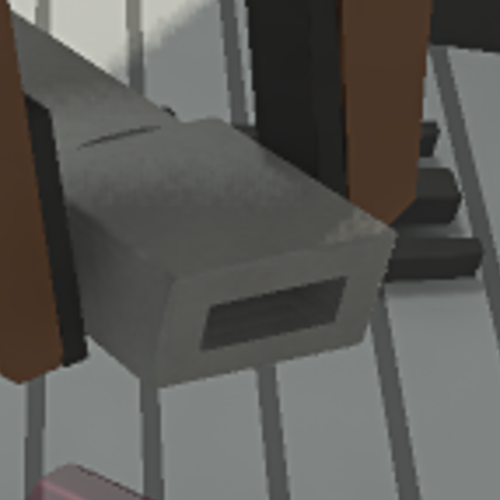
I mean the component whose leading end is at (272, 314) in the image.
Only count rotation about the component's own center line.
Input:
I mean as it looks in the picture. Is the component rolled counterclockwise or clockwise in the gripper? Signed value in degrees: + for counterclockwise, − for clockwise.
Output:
-16
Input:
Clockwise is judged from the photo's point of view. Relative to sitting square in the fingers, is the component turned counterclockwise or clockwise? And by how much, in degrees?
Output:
Clockwise, 16°
